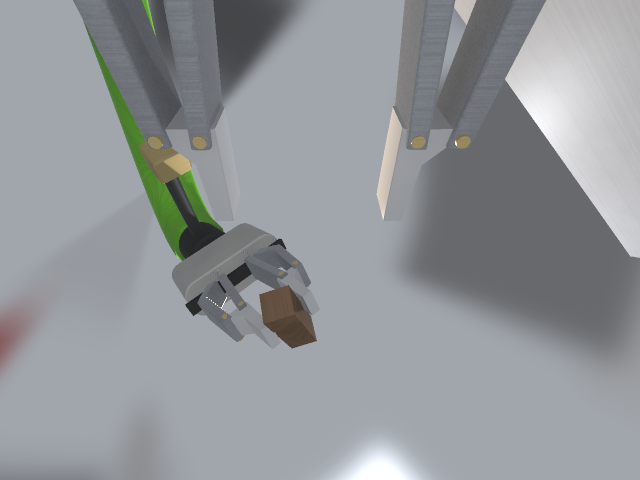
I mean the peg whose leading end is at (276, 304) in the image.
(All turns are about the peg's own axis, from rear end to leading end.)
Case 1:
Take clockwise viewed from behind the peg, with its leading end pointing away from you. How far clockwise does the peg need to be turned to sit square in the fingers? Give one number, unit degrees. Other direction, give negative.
29
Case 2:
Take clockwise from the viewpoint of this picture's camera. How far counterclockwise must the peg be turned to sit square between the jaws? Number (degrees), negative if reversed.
29
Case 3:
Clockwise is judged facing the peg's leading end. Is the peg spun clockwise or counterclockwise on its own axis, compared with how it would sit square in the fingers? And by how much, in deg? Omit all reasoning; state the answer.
clockwise, 29°
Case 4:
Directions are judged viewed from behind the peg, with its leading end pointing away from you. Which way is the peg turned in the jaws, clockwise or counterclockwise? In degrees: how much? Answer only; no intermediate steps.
counterclockwise, 29°
